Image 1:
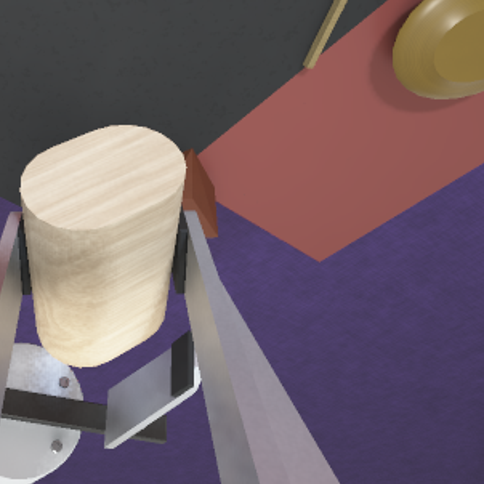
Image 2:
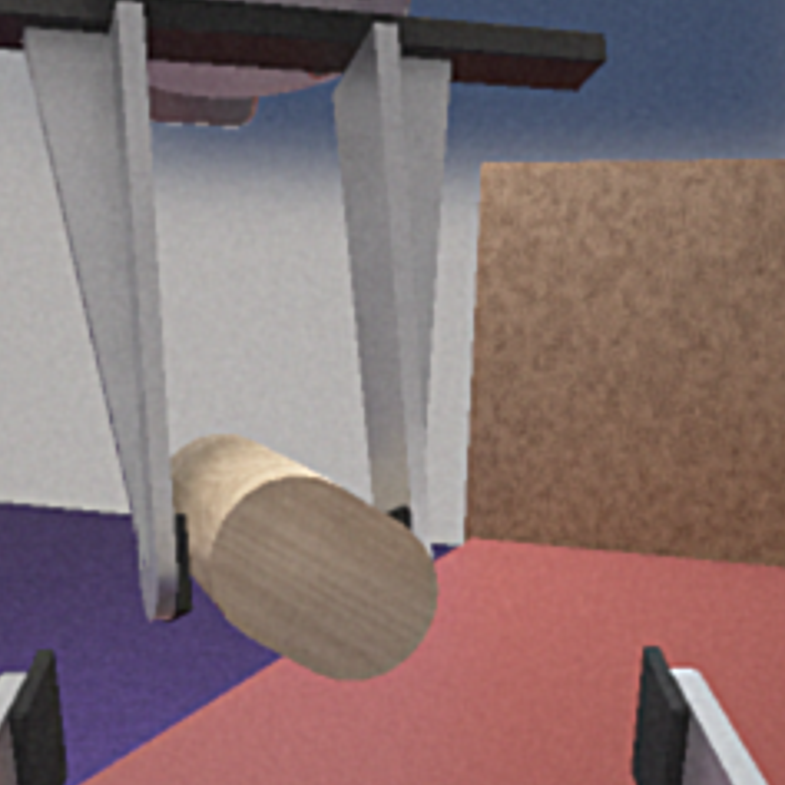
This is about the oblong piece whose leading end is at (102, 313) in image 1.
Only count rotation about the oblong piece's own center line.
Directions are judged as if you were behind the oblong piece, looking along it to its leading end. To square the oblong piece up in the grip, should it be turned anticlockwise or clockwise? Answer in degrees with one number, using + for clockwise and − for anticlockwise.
32
